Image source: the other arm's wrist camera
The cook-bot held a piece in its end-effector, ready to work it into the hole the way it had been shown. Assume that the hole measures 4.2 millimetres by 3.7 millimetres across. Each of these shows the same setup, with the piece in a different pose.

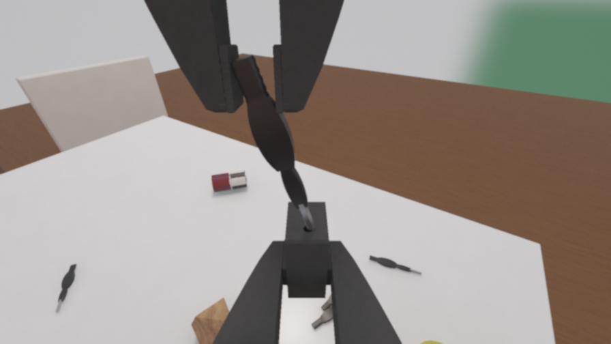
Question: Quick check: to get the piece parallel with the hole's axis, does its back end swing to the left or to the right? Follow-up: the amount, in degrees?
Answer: right, 16°
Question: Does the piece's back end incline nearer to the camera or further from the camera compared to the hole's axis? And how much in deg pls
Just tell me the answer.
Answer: nearer, 4°
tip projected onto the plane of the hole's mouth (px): (311,228)

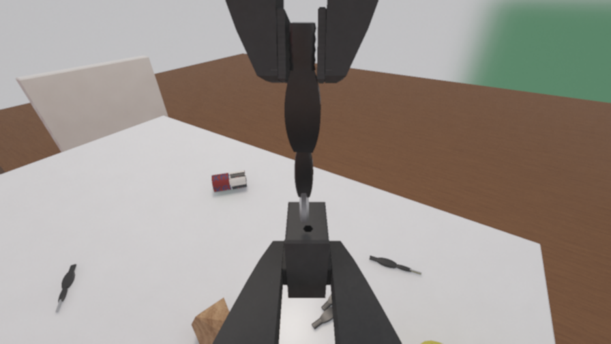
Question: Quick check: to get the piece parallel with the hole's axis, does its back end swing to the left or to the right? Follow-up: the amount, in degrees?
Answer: 0°
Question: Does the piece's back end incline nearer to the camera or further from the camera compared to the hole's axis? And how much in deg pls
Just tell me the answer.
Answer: nearer, 1°
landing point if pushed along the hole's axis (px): (304,230)

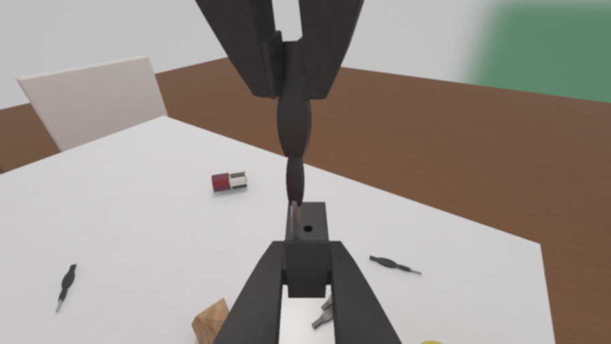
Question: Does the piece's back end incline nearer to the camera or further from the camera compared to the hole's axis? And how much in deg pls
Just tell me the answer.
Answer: further, 14°
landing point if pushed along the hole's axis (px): (296,237)

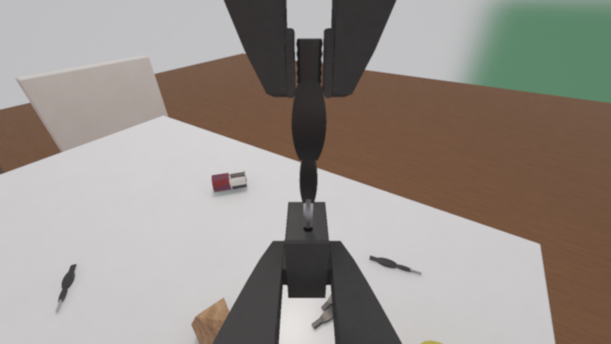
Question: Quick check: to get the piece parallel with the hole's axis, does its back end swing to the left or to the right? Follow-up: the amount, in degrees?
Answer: 0°
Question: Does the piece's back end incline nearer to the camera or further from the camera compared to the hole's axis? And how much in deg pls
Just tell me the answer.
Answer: 0°
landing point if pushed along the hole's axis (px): (308,228)

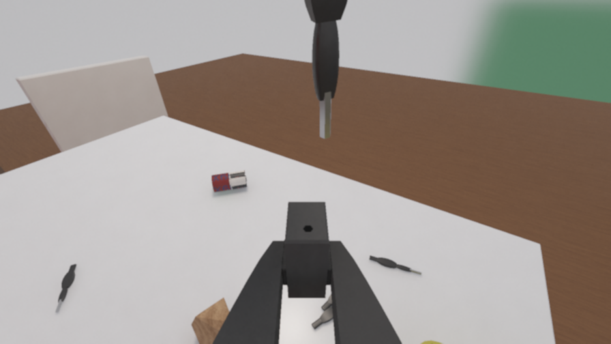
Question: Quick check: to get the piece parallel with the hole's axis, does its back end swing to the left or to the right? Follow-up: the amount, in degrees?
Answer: right, 2°
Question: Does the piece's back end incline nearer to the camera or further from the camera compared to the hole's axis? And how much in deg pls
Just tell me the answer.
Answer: nearer, 9°
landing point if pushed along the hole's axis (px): (320,233)

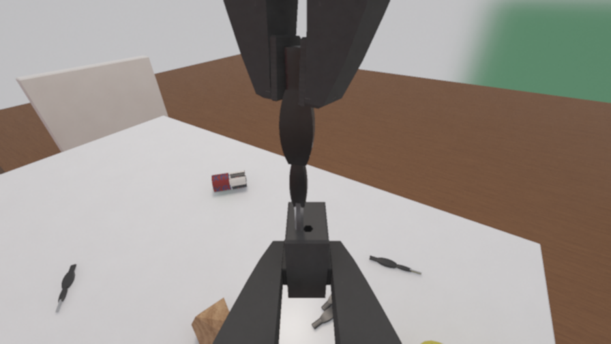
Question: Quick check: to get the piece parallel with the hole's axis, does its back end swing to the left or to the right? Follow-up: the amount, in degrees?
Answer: 0°
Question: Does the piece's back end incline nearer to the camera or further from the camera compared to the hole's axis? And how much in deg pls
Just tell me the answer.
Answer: 0°
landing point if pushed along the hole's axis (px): (299,228)

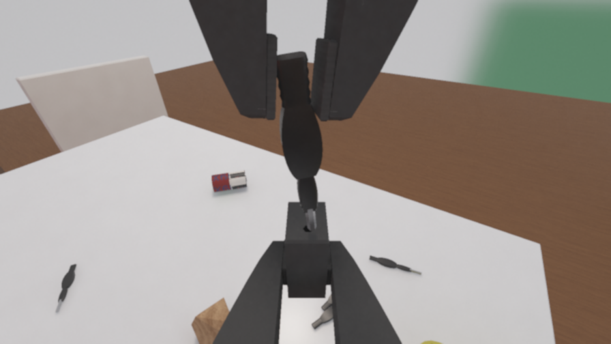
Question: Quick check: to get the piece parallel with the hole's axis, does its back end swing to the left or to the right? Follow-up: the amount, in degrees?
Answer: right, 4°
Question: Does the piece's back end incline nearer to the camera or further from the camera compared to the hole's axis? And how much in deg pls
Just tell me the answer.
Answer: nearer, 14°
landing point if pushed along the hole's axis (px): (311,232)

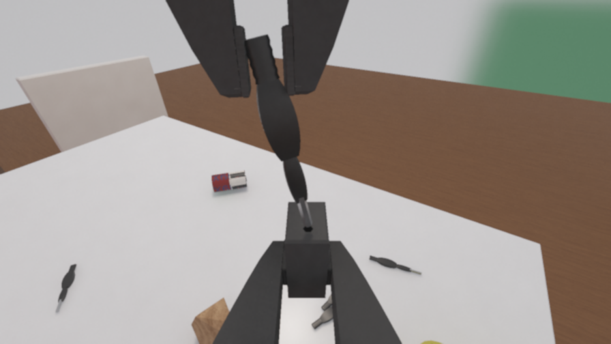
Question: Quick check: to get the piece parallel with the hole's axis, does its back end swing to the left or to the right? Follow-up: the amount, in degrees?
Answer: right, 12°
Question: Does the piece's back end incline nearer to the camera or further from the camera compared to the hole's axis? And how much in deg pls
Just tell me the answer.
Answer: 0°
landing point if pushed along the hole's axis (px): (308,231)
